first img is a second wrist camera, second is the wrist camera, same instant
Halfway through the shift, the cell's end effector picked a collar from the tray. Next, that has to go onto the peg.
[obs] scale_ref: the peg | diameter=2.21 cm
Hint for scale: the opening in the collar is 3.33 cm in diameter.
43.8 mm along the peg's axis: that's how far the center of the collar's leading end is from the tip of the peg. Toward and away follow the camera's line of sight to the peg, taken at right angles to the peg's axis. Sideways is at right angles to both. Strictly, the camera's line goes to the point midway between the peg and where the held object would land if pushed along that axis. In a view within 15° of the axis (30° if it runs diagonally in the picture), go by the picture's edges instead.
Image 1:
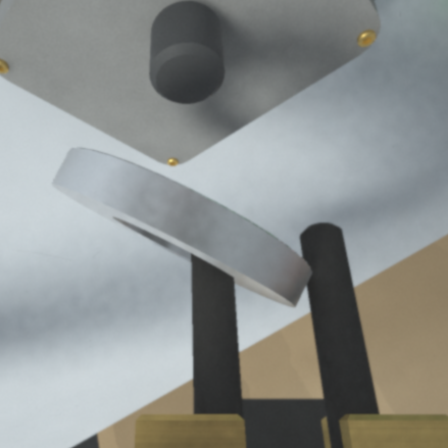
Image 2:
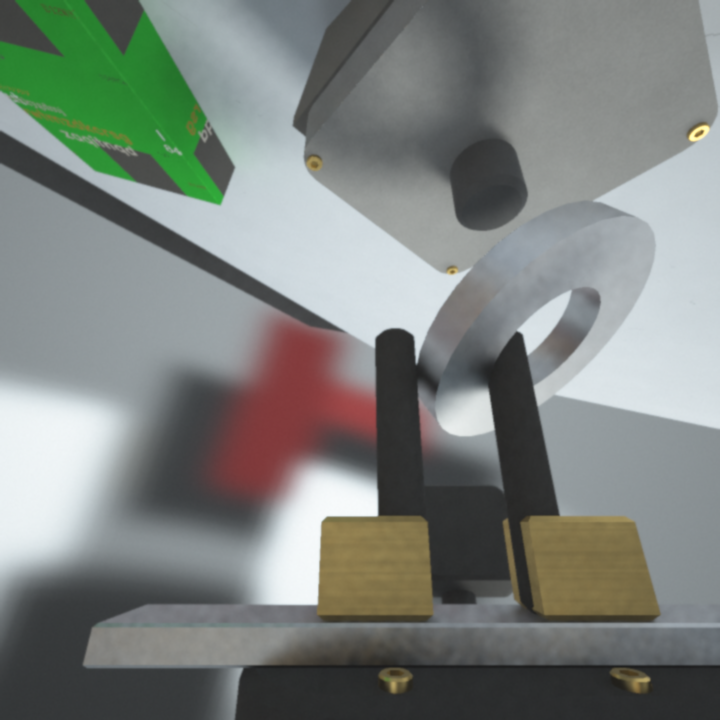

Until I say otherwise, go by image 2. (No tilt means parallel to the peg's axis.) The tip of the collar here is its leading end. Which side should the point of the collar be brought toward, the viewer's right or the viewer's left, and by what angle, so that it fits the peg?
The viewer's right, 32°

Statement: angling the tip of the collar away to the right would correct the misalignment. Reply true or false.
true

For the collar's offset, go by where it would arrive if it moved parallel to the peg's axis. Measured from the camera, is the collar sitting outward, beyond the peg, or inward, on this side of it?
Inward

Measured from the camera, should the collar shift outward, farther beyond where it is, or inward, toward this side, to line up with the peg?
Outward

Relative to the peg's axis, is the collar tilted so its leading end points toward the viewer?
no

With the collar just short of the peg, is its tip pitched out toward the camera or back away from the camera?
Back away from the camera
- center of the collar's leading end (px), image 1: (188, 217)
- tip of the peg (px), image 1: (187, 81)
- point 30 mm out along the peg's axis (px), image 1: (188, 168)
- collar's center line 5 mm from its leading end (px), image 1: (179, 235)
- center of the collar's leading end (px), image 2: (519, 326)
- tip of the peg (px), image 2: (491, 209)
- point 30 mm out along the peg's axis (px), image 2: (508, 286)
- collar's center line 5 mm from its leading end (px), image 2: (534, 338)
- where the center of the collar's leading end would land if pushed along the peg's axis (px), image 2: (492, 206)
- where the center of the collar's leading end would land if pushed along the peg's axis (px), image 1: (186, 84)

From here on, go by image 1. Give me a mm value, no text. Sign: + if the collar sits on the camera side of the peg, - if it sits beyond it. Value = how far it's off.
-1
